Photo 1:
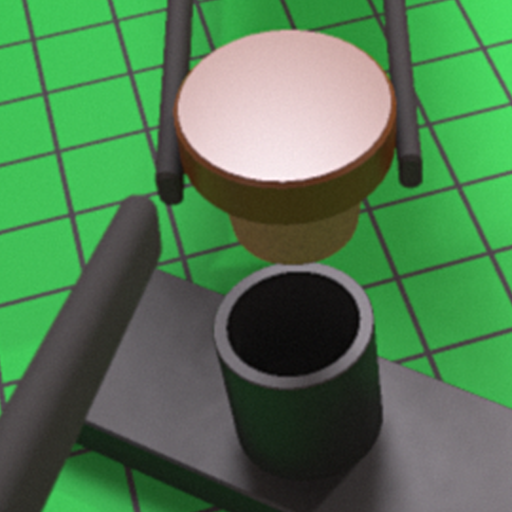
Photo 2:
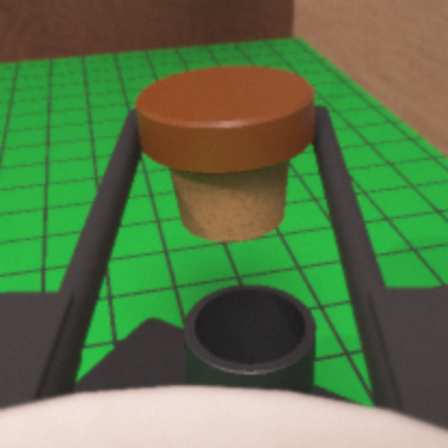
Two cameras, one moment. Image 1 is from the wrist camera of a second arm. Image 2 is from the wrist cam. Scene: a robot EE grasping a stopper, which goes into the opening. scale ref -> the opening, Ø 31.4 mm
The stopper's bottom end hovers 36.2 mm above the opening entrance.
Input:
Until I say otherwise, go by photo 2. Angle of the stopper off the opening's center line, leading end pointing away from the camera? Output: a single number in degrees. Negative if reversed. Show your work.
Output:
Leading end at (232, 214)
30 mm back along its center line: (225, 105)
If it were straight, that would be at (230, 106)
The difference has a component of 1.4 px away from the camera
At about 1.54 px/mm, that's 1.4 / 1.54 = 0.9 mm
Its upper end leans asin(0.9 / 30) = 2° that way, so its leading end points toward the camera
Answer: -2

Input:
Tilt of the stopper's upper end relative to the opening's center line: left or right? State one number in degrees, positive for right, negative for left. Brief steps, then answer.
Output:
Leading end at (232, 214)
30 mm back along its center line: (225, 105)
If it were straight, that would be at (230, 106)
The difference has a component of 5.1 px left
At about 4.14 px/mm, that's 5.1 / 4.14 = 1.2 mm
Its upper end leans asin(1.2 / 30) = 2° that way, so its leading end points right
Answer: -2
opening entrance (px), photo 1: (293, 322)
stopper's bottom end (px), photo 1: (295, 216)
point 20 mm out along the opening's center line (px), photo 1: (284, 267)
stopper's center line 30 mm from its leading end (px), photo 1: (286, 116)
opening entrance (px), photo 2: (249, 324)
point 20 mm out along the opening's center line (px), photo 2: (249, 265)
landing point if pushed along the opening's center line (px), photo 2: (235, 324)
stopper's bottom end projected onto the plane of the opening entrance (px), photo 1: (311, 320)
